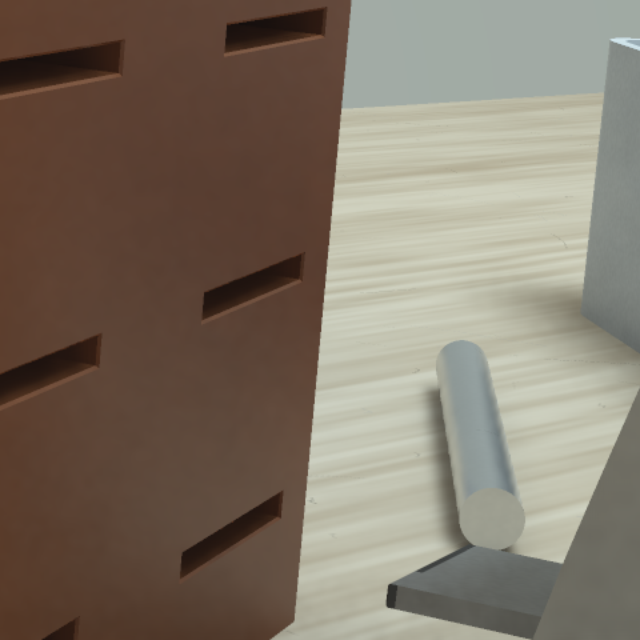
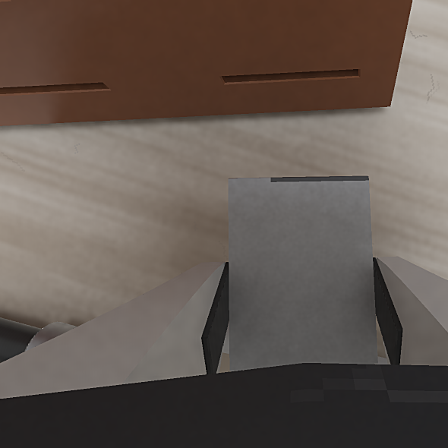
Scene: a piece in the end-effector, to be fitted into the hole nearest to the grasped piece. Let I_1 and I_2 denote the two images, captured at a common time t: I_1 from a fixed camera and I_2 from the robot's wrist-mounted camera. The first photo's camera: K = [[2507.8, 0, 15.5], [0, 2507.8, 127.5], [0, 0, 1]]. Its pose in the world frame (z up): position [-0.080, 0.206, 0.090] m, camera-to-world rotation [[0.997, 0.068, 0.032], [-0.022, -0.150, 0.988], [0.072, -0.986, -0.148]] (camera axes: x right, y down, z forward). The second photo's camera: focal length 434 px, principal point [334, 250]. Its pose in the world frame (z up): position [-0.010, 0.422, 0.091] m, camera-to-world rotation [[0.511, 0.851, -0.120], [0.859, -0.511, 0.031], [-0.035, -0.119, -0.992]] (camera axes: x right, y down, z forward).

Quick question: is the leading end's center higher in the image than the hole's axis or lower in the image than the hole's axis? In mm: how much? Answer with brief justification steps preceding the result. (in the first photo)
Leading end at [427, 573], hole at [233, 534]
Gap along the axis ≈ 18.7 mm
Pushed straight in, it lands at [238, 532]
Its miss has a component of 3.7 px toward the top of the picture
Scale that way ≈ 10.71 px/mm
Offset = 3.7 / 10.71 = 0.3 mm
So: Higher, 0.3 mm
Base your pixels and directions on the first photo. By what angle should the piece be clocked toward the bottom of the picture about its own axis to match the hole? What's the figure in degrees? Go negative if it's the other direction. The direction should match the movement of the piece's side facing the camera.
6
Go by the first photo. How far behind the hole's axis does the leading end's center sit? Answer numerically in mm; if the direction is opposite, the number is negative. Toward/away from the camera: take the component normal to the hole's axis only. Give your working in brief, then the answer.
The first photo: leading end at [427, 573], hole at [233, 534]
The second photo: leading end at [299, 178], hole at [290, 77]
Let g be the gap along the axis, d the offset away from the first photo's camera, and s the offset downward in the first photo
s ≈ -0.3 mm
In the first photo it looks 17.9 mm out along the axis: 0.94 g + 0.34 d = 17.9
In the second photo it looks 1.1 mm across the axis (right is positive): 0.98 d - 0.2 s = 1.1
Solving: g = 18.7 mm, d = 1.1 mm
So: 1.1
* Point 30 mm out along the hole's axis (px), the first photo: [546, 603]
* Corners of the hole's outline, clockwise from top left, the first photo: [182, 554], [282, 492], [280, 517], [180, 581]
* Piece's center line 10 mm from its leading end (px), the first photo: [535, 596]
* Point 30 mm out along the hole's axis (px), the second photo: [294, 243]
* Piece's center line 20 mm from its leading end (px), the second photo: [302, 293]
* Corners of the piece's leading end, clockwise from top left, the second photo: [228, 177], [368, 175], [366, 178], [230, 181]
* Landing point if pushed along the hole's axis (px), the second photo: [296, 76]
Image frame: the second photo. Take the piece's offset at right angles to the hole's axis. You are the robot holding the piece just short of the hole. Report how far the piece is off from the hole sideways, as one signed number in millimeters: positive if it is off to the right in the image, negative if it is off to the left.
+1.1 mm
